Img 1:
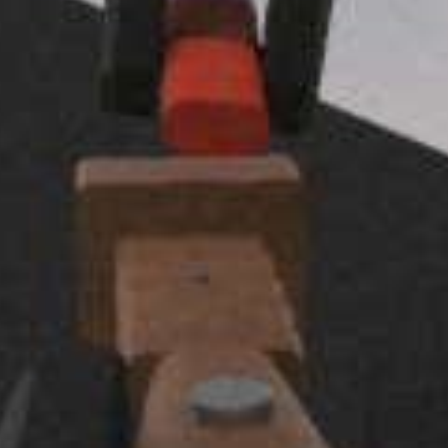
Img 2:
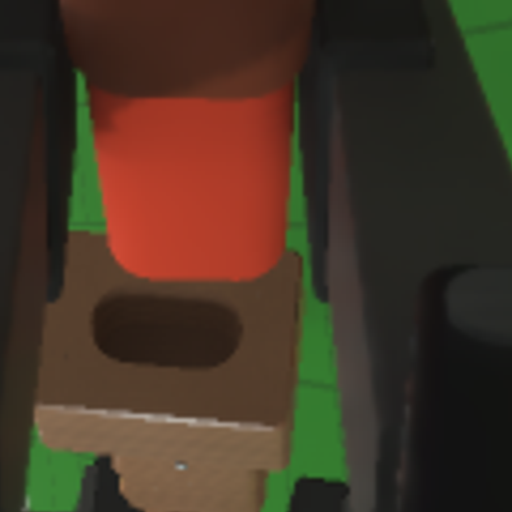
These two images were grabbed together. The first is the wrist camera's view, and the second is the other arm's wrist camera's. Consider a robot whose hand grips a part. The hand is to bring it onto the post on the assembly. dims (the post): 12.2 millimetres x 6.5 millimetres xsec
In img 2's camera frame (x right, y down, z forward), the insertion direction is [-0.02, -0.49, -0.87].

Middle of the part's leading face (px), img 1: [186, 234]
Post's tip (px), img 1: [215, 128]
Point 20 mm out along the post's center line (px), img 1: [218, 180]
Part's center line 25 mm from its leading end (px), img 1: [201, 309]
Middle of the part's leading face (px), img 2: [166, 326]
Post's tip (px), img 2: [197, 233]
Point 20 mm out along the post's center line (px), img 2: [201, 322]
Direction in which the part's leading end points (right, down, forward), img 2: [-0.06, -0.55, -0.83]
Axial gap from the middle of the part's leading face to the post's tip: 3.0 cm
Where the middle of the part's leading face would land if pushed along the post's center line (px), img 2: [154, 195]
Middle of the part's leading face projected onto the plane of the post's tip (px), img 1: [186, 149]
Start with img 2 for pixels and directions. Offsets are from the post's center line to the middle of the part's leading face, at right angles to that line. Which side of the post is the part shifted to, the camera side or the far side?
The far side, 3 mm.
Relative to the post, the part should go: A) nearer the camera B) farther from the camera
A
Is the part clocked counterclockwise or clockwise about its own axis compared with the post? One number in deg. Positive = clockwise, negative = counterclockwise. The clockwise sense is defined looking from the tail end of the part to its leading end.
-5.2
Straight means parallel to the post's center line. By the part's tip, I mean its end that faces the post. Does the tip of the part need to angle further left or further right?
Further right
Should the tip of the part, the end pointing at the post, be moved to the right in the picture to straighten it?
Yes
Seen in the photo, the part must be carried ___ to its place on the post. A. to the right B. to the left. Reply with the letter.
A
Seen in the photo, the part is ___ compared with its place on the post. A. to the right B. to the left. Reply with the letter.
B
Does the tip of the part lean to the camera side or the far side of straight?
It leans to the far side, by 4.1°.
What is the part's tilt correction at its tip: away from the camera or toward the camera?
The tip needs 4.1° toward the camera.
